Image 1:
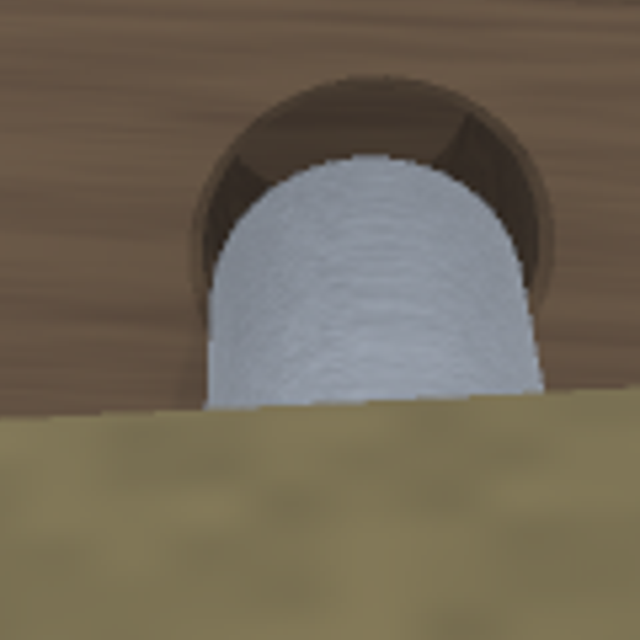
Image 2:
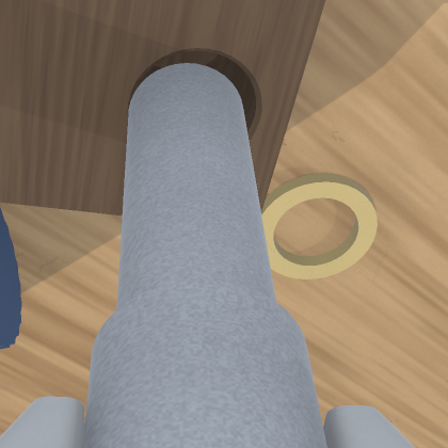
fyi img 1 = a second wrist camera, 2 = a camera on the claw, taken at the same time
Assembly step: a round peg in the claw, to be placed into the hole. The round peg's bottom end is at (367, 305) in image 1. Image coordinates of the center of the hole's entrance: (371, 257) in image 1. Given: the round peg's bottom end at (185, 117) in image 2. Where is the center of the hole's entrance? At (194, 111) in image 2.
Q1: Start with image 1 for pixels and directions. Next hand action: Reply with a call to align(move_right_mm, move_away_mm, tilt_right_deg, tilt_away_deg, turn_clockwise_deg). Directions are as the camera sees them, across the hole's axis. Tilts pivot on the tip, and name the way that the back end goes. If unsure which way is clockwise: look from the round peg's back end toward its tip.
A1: align(0.8, -1.8, 2, -2, 0)
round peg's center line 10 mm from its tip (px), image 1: (372, 378)
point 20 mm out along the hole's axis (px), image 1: (394, 391)
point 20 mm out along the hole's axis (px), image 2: (204, 171)
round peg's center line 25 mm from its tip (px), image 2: (189, 192)
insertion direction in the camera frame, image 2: [-0.04, -0.64, 0.76]
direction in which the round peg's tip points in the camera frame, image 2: [0.00, -0.62, 0.79]
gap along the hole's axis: 3 mm
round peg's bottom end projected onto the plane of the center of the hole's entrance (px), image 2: (184, 108)
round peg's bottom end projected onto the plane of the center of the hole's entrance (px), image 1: (363, 284)

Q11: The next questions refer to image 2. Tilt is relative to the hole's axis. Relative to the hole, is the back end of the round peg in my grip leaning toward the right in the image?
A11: No

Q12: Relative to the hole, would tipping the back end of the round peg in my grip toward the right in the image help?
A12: Yes

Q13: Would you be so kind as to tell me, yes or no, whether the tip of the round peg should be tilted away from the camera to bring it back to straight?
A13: No

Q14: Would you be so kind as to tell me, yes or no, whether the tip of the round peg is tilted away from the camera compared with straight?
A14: Yes
